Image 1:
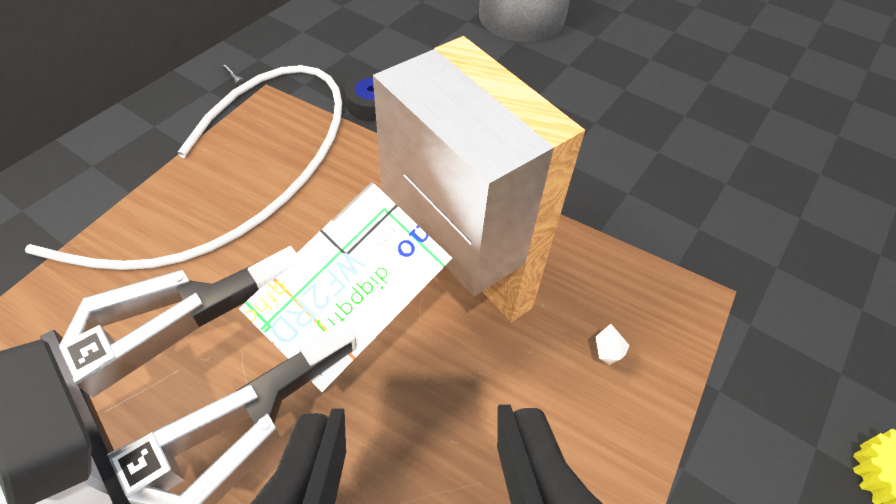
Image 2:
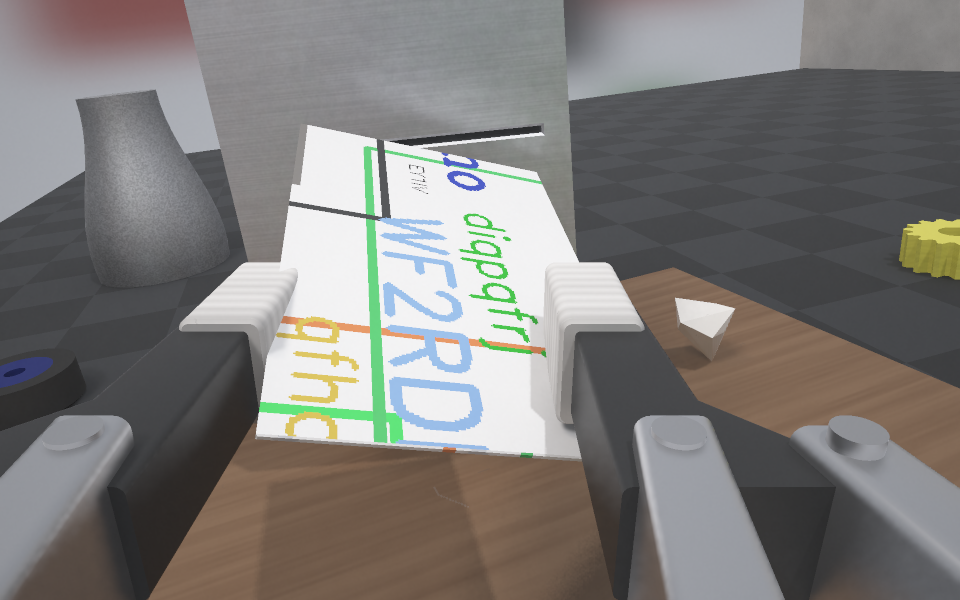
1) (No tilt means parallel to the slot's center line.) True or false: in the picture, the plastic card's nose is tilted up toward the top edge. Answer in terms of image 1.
True
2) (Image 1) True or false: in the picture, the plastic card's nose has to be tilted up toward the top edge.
False
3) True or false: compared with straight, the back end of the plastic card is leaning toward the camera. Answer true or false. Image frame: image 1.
false
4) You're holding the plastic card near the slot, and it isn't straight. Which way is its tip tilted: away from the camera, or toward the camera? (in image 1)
toward
